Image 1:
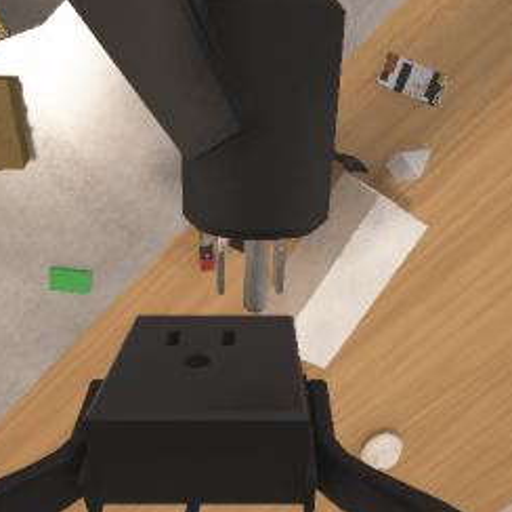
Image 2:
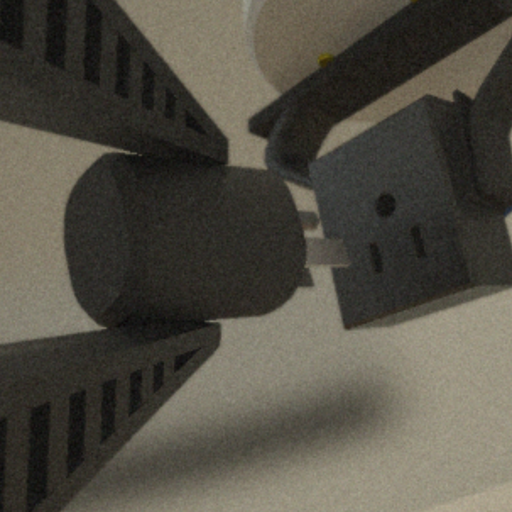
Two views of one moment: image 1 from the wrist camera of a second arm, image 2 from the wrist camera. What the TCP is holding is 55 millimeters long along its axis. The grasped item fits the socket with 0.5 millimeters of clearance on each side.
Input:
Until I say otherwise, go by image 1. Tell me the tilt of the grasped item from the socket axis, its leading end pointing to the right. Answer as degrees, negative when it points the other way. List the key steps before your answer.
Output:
Leading end at [251, 298]
50 mm back along its center line: [259, 29]
If it were straight, that would be at [250, 29]
The difference has a component of 9.1 px to the right
At about 5.74 px/mm, that's 9.1 / 5.74 = 1.6 mm
Its tail end leans asin(1.6 / 50) = 2° that way, so its leading end points to the left
So: -2
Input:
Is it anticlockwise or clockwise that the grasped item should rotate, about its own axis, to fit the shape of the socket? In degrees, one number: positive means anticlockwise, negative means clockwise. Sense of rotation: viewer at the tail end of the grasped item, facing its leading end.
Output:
-7
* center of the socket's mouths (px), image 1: [199, 347]
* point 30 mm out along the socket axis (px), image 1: [191, 212]
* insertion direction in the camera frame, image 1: [0.00, 0.91, 0.42]
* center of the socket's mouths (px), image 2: [390, 229]
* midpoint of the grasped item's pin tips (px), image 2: [321, 244]
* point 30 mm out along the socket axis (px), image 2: [296, 221]
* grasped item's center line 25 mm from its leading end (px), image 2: [233, 242]
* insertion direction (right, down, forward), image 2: [0.69, 0.02, 0.72]
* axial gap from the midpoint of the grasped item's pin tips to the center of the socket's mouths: 11.7 mm
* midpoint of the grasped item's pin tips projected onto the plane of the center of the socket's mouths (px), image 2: [354, 245]
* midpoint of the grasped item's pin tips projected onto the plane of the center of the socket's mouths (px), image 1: [251, 347]
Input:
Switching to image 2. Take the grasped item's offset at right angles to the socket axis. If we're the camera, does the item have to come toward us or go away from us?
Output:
toward us
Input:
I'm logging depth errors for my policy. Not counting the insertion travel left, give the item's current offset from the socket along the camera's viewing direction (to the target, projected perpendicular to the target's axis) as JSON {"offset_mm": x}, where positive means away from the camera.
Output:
{"offset_mm": 10.9}
